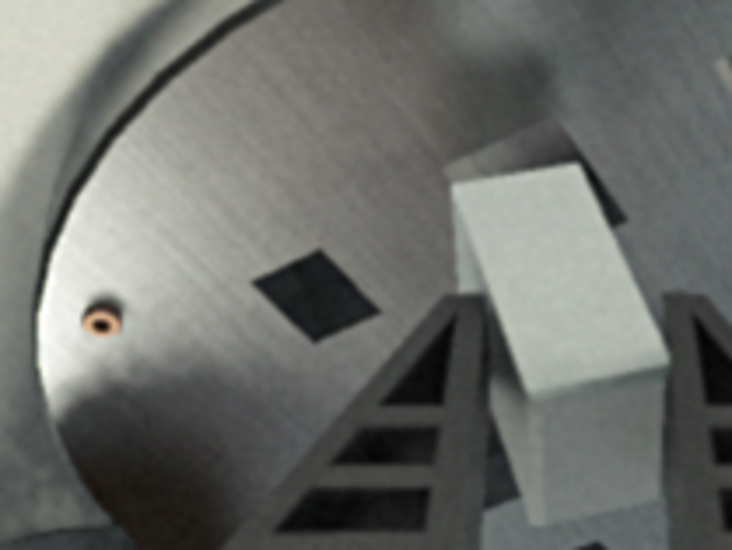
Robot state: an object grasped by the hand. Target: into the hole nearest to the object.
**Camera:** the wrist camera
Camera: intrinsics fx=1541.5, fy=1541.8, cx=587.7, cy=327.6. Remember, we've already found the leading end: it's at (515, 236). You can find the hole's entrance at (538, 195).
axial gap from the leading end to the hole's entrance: 10.3 mm
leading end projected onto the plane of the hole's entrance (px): (506, 171)
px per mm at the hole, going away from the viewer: 6.6
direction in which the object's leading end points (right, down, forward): [-0.28, -0.65, 0.71]
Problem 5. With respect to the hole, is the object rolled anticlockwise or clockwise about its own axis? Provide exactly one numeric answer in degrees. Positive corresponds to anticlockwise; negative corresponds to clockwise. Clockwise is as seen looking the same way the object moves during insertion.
-28
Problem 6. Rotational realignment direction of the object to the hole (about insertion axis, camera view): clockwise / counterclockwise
counterclockwise
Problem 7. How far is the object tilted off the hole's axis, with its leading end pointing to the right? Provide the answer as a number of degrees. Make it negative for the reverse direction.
-9
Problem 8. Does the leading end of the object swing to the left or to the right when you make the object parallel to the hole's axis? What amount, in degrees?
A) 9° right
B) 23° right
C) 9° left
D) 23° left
A
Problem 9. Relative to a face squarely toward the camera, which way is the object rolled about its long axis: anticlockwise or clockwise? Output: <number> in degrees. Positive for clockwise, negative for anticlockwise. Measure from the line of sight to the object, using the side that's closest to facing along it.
15
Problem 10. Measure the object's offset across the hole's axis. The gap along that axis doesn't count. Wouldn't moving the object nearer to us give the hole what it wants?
No
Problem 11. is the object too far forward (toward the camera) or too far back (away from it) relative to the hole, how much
too far forward, 4.3 mm
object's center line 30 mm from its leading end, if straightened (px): (546, 463)
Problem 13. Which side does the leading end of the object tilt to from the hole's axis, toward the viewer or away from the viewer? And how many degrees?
away, 4°
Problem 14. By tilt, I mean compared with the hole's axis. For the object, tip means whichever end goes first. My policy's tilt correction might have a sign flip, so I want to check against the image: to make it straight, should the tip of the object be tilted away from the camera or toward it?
The tip should be tilted toward the camera.
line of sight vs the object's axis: 41°
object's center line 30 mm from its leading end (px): (595, 436)
